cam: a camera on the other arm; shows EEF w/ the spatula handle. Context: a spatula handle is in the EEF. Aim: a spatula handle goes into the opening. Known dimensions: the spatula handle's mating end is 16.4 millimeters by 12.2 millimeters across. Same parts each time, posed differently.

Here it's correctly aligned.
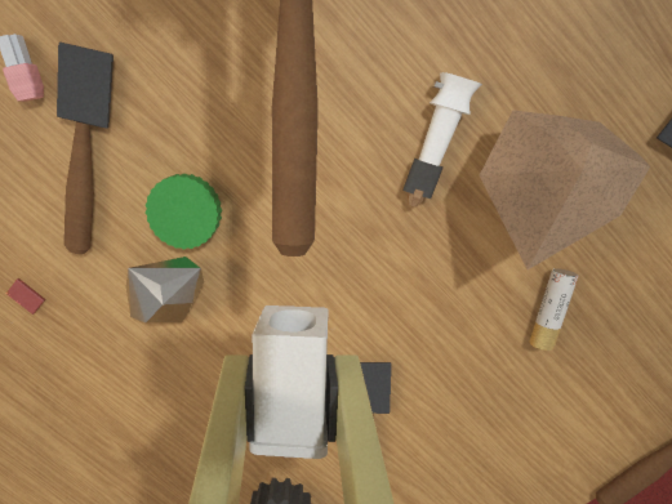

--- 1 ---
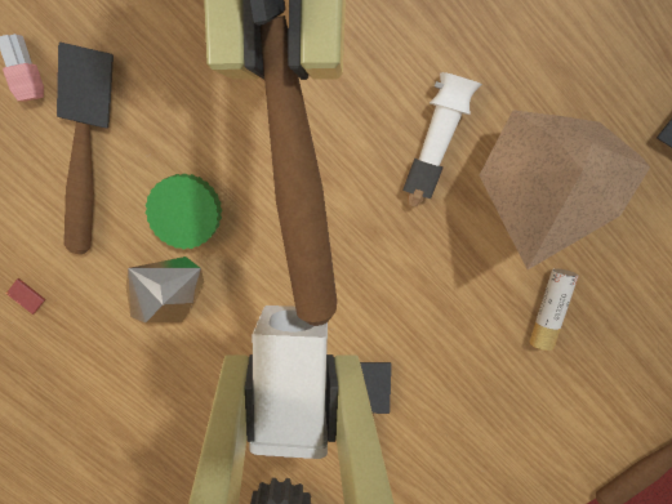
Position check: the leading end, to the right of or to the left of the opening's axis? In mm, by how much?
Right, 8 mm
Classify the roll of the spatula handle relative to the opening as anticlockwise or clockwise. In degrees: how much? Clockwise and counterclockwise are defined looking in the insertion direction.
Clockwise, 2°
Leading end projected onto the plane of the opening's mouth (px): [318, 321]

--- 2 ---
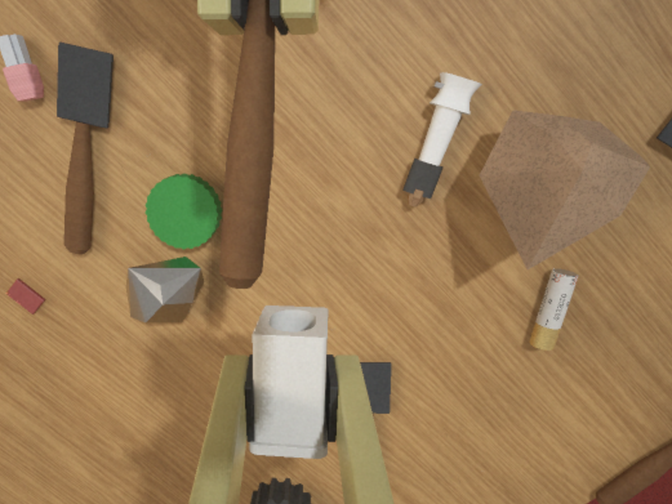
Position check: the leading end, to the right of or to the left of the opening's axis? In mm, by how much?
Left, 16 mm
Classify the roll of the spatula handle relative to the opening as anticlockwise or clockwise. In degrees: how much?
0°
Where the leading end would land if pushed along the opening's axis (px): [241, 319]
